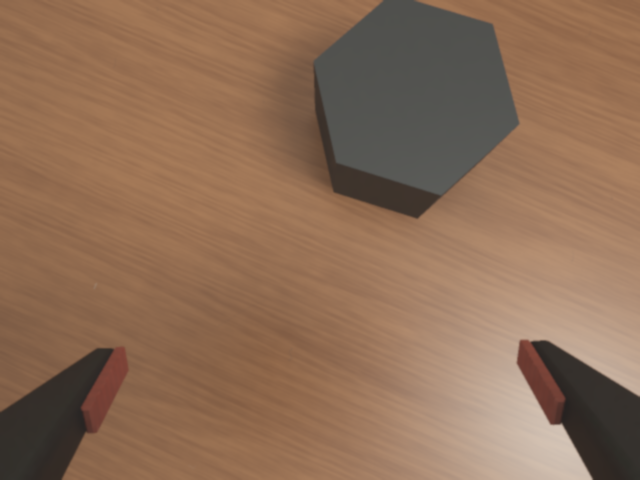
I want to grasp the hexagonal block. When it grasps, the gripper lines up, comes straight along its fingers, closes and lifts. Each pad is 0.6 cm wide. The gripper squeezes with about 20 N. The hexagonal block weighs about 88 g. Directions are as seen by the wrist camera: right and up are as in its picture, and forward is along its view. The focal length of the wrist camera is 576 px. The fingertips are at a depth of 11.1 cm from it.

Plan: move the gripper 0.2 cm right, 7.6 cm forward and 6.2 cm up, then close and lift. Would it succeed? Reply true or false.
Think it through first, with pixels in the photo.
Open fingertips: (213, 120) and (443, 116)
Their height above the table: 1.7 cm
Way in: a finger hits the hexagonal block at (465, 143).
Answer: false

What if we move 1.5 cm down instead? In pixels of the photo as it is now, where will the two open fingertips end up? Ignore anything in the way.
(127, 433) and (517, 426)

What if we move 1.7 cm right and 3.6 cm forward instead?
(241, 328) and (535, 323)
